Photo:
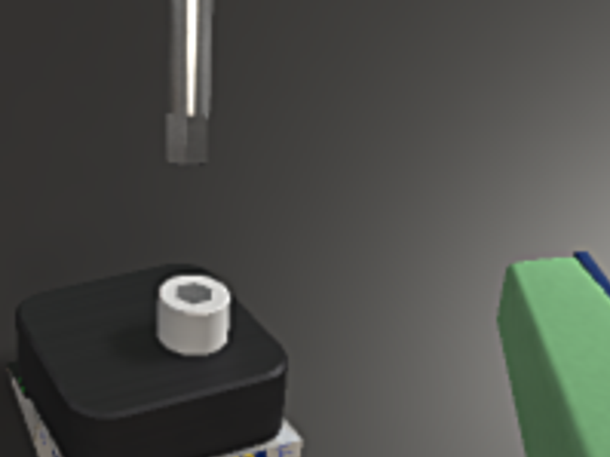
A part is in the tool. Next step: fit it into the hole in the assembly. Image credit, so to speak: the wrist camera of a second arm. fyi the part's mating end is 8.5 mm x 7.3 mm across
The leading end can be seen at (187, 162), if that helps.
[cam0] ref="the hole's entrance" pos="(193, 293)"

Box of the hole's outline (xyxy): [175, 282, 212, 304]
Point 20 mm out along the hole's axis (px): (196, 215)
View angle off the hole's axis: 56.7°
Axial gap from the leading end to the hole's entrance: 4.3 cm
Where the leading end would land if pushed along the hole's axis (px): (181, 344)
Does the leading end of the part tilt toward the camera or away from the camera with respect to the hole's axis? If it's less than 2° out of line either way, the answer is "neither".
Toward
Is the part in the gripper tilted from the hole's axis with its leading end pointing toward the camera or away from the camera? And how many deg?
13.5° toward
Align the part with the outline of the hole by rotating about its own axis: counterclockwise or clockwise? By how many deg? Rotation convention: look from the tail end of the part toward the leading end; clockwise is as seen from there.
Hard to tell from this view: probably between 12.0° clockwise and 20.0° counterclockwise. I'd look again from closer, or from another side.
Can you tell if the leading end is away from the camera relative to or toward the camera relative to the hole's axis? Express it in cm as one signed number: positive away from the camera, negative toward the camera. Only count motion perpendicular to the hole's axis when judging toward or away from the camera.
-2.0
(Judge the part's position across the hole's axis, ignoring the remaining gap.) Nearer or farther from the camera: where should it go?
farther
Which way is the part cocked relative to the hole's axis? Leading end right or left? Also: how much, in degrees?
1.1° right
